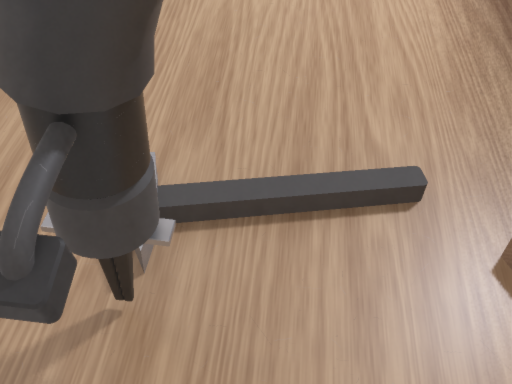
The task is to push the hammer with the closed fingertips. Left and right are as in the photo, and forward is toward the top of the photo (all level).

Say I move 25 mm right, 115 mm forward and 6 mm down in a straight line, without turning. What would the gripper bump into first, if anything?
The hammer
